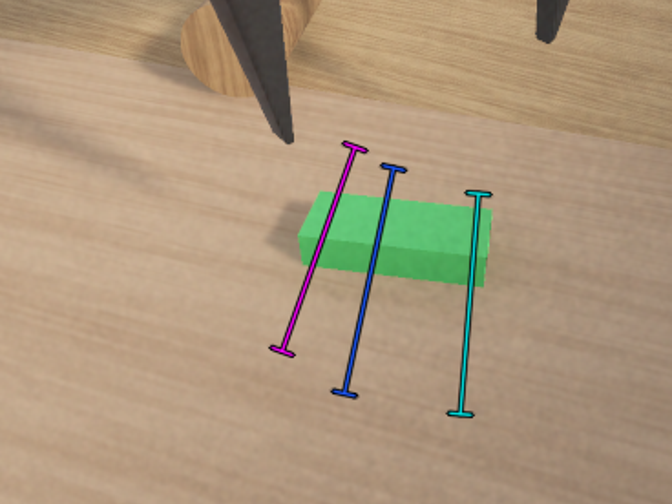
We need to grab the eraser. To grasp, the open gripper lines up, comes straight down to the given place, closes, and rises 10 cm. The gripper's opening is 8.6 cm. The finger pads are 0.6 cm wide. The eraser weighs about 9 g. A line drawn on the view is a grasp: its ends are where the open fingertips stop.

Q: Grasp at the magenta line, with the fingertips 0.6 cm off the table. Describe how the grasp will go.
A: It's held firmly, and lifts cleanly.
